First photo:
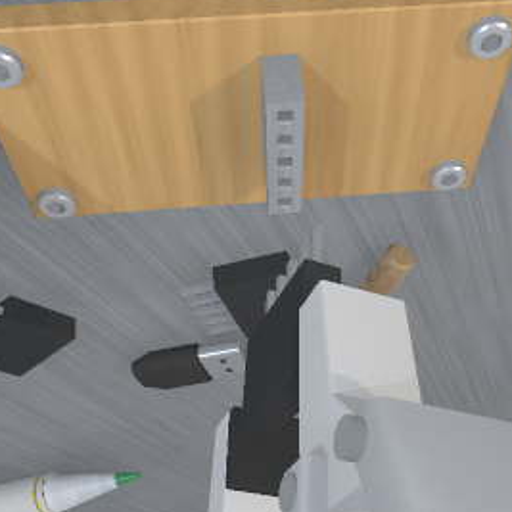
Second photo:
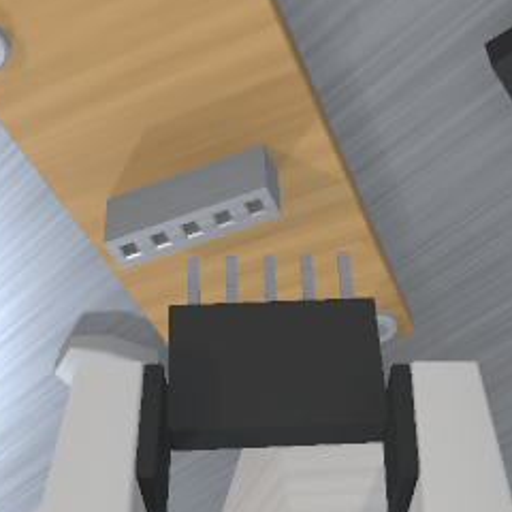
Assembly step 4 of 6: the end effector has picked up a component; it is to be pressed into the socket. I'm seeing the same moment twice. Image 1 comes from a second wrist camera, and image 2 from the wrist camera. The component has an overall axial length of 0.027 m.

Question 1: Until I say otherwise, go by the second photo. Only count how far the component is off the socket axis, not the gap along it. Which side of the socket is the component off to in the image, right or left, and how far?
Right, 10.8 mm

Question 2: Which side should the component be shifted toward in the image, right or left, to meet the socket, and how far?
Left, 10.8 mm

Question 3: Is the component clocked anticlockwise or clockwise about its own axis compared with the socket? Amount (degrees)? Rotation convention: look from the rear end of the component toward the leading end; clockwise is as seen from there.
Clockwise, 22°

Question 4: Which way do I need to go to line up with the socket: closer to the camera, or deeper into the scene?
Deeper into the scene.

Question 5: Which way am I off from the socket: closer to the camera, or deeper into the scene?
Closer to the camera.

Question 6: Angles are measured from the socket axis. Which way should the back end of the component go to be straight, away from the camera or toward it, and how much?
Toward the camera, 9 degrees.

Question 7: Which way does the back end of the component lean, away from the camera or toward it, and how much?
Away from the camera, 9 degrees.
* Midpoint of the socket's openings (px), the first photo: (284, 163)
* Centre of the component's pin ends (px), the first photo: (292, 262)
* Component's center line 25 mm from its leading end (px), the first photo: (287, 390)
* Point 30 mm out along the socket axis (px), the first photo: (304, 321)
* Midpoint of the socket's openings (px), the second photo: (191, 229)
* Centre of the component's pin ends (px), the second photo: (268, 258)
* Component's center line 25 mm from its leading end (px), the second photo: (277, 420)
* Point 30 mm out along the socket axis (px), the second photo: (189, 388)
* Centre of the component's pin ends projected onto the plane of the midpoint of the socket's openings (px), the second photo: (265, 202)
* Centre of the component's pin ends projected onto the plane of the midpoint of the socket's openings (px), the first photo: (286, 208)

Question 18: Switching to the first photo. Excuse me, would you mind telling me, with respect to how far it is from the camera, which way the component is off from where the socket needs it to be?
Too far from the camera

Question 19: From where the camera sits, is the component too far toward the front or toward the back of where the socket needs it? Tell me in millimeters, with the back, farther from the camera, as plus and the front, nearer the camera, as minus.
+11.8 mm

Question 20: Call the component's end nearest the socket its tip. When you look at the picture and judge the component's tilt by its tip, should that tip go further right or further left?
The tip should go further left.

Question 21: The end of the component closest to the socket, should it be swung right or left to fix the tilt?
It should be swung left.
